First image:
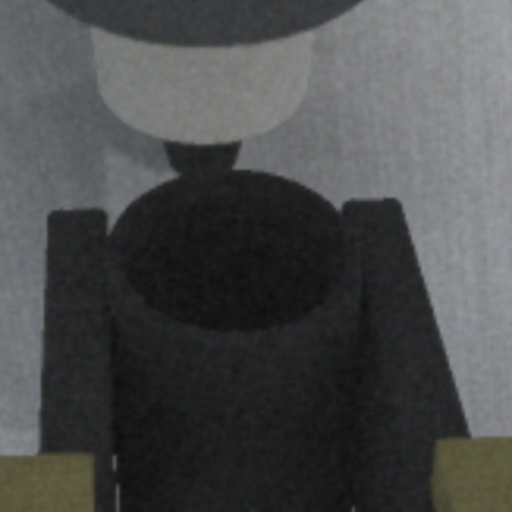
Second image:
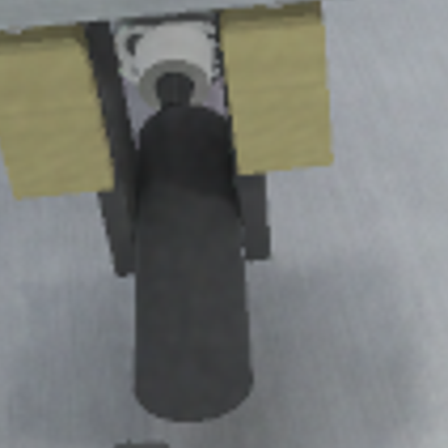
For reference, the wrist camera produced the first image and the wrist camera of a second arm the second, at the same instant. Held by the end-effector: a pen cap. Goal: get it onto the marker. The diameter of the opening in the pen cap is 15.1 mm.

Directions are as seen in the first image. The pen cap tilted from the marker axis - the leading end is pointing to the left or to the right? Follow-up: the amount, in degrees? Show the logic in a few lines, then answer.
Leading end at (232, 247)
20 mm back along its center line: (234, 472)
If it were straight, that would be at (230, 465)
The difference has a component of 4.8 px to the right
At about 14.01 px/mm, that's 4.8 / 14.01 = 0.3 mm
Its back end leans asin(0.3 / 20) = 1° that way, so its leading end points to the left
=> Left, 1°
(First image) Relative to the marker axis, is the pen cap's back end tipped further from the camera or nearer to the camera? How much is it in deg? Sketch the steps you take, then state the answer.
Leading end at (232, 247)
20 mm back along its center line: (234, 472)
If it were straight, that would be at (230, 465)
The difference has a component of 6.5 px nearer to the camera
At about 11.94 px/mm, that's 6.5 / 11.94 = 0.5 mm
Its back end leans asin(0.5 / 20) = 1° that way, so its leading end points further from the camera
=> Nearer, 1°
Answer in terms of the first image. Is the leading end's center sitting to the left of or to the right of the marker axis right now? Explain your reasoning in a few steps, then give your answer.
Leading end at (232, 247), marker at (202, 158)
Gap along the axis ≈ 7.5 mm
Pushed straight on, it lands at (233, 154)
Its miss has a component of 31.4 px to the right
Scale that way ≈ 15.64 px/mm
Offset = 31.4 / 15.64 = 2.0 mm
=> Right
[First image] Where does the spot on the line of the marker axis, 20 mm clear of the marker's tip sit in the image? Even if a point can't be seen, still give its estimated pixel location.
(202, 391)
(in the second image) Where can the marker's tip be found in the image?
(174, 110)
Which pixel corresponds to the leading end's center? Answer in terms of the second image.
(186, 140)
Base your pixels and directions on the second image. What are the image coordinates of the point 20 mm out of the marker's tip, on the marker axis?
(174, 192)
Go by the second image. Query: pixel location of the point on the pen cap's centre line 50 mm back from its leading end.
(193, 376)
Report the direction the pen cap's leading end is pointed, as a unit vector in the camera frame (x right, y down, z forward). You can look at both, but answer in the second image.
[-0.16, -0.60, 0.79]
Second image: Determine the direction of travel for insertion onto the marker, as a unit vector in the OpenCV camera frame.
[-0.15, -0.62, 0.77]
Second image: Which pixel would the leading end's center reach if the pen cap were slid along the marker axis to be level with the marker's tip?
(186, 110)
